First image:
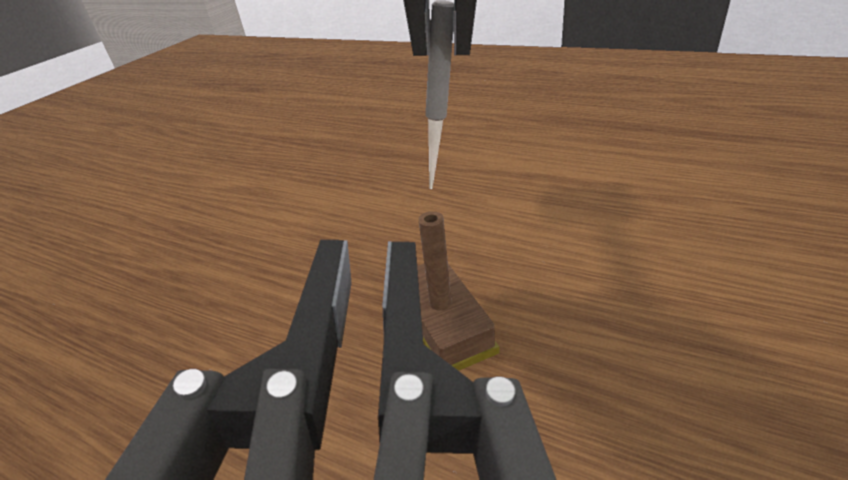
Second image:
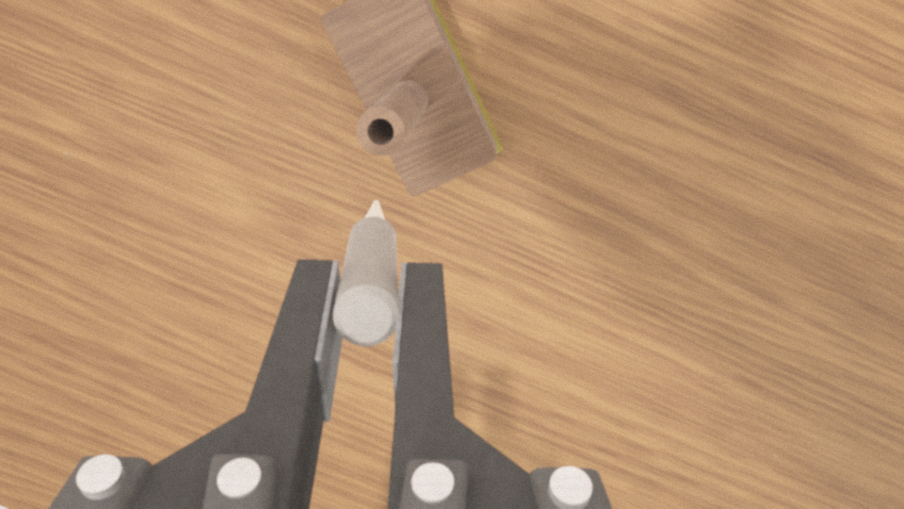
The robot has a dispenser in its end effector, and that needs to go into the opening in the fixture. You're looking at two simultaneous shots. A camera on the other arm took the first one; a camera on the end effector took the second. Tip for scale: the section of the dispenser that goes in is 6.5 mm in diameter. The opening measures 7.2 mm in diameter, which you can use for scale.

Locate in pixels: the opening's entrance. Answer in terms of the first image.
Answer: (430, 218)
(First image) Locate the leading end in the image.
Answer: (430, 188)
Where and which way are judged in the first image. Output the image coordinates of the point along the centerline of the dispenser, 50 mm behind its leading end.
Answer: (438, 79)
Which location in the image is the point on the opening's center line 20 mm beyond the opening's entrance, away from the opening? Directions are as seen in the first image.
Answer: (427, 185)
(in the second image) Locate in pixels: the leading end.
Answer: (376, 202)
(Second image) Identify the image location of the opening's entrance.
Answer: (380, 131)
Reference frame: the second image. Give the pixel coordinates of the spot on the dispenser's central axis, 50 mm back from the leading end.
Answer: (371, 260)
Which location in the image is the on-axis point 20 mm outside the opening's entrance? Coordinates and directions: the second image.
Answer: (367, 146)
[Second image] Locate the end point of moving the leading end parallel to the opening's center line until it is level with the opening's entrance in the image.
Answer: (392, 177)
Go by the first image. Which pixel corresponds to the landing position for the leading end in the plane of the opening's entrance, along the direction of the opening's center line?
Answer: (435, 232)
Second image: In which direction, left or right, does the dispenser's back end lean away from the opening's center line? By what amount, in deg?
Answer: right, 9 degrees
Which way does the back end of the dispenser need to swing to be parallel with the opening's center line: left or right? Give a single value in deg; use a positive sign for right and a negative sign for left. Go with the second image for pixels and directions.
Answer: -9
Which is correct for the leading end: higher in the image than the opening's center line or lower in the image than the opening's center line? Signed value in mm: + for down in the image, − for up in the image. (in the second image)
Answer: 12
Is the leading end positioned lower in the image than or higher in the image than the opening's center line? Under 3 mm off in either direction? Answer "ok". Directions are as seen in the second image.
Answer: lower
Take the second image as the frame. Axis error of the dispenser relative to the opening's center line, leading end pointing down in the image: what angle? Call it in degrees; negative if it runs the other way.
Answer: 4
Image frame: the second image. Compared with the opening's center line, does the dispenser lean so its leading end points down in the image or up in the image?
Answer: down
